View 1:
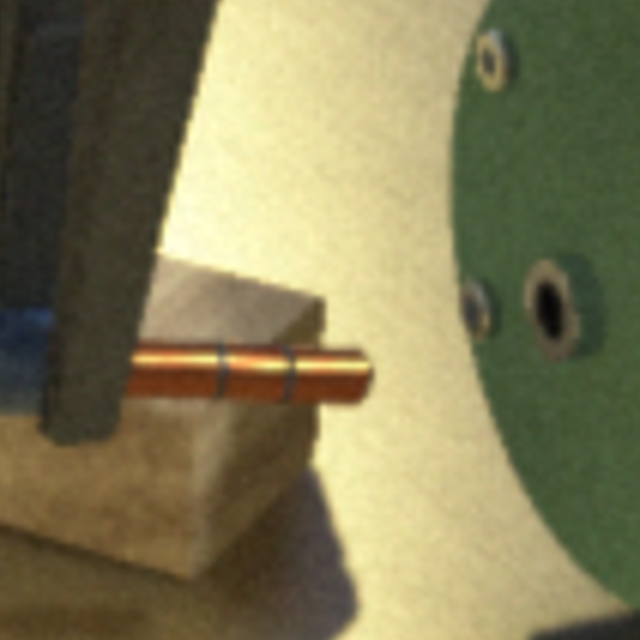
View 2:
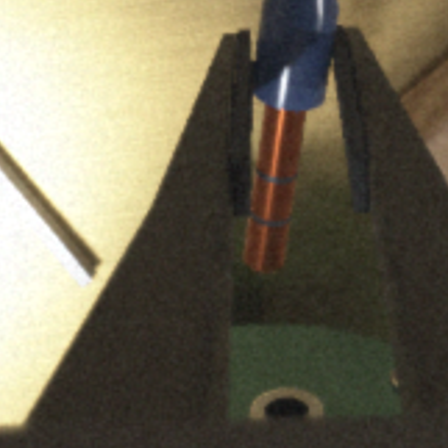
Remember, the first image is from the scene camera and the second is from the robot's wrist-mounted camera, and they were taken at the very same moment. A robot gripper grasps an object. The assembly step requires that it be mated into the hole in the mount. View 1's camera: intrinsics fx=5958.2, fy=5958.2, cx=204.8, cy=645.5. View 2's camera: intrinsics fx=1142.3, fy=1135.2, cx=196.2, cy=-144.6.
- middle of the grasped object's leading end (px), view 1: (366, 377)
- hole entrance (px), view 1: (550, 310)
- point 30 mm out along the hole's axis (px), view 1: (301, 359)
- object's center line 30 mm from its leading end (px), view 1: (96, 366)
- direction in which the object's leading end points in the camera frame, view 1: [0.95, 0.02, 0.31]
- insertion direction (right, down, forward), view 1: [0.90, -0.19, 0.38]
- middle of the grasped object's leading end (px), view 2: (262, 264)
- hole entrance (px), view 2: (286, 410)
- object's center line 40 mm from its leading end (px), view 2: (296, 30)
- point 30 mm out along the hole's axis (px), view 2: (274, 229)
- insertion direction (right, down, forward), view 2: [0.07, 0.99, 0.14]
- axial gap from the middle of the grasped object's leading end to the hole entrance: 23.2 mm
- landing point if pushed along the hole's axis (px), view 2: (272, 401)
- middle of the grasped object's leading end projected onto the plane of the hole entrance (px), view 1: (558, 339)

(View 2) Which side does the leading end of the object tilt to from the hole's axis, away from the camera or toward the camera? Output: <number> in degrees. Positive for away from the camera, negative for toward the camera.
9

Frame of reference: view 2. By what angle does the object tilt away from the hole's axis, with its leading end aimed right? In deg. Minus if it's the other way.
-11

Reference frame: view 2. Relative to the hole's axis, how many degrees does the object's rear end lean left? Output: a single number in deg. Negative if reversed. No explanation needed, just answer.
-11

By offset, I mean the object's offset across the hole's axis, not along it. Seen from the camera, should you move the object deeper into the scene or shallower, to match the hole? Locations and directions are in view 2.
Shallower

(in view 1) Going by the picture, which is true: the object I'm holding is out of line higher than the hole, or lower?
lower

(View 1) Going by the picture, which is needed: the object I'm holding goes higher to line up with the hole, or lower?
higher

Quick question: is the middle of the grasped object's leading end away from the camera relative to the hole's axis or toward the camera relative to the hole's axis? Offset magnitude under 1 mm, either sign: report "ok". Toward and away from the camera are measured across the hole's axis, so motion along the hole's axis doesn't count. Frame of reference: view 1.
ok

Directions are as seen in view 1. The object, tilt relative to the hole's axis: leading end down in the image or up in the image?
down

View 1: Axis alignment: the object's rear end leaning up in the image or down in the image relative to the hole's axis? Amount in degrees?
up, 13°
